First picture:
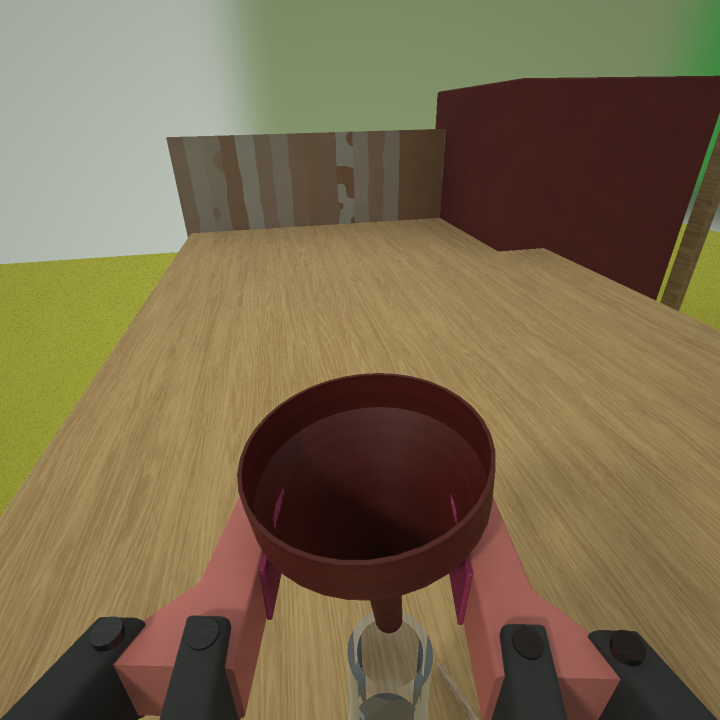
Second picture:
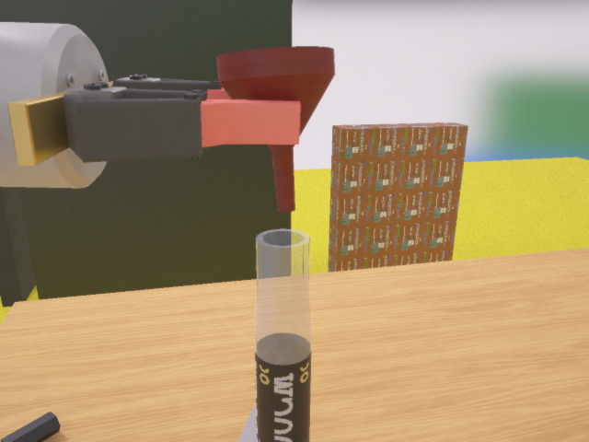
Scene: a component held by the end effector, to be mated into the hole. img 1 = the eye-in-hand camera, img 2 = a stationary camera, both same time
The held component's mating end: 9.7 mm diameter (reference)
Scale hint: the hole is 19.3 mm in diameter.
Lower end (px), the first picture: [388, 618]
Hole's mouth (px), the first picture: [389, 650]
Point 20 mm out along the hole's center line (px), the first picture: [390, 610]
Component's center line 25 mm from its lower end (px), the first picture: [381, 568]
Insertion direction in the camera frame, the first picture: [0.02, 0.87, 0.50]
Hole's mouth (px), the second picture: [283, 238]
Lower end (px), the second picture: [286, 210]
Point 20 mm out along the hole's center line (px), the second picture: [282, 196]
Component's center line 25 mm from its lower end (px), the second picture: [282, 155]
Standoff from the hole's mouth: 13.1 mm
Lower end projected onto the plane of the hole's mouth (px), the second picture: [286, 237]
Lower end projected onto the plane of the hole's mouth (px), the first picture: [388, 644]
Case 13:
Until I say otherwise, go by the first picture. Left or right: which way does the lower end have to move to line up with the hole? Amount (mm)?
0.5 mm right
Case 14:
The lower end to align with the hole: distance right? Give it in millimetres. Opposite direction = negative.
+0.5
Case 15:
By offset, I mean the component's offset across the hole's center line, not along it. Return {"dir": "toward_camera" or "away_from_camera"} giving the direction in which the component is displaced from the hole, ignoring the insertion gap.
{"dir": "away_from_camera"}
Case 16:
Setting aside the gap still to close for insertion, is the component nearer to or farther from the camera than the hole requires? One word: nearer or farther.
farther
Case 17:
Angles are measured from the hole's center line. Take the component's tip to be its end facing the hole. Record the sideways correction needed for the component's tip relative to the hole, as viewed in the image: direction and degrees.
Left, 5°
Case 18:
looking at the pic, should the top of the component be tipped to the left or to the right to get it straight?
right
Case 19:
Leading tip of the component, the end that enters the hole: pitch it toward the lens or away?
Toward the lens
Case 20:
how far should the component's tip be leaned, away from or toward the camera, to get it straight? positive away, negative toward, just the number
-4°
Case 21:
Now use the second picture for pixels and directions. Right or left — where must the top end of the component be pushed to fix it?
It must be pushed to the right.
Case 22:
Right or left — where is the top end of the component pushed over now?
It is pushed over to the left.
